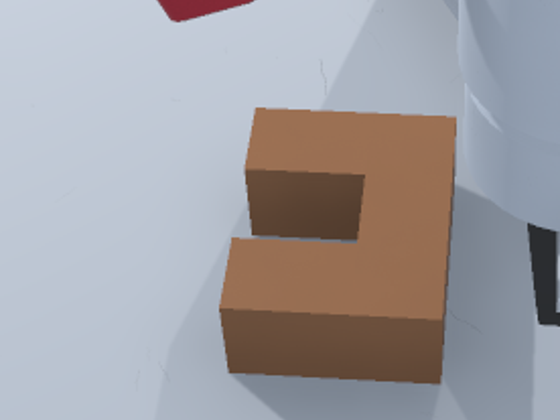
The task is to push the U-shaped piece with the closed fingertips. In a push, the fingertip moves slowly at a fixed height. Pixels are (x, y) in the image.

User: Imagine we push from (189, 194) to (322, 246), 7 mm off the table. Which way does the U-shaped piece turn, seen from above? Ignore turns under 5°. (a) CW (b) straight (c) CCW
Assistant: b
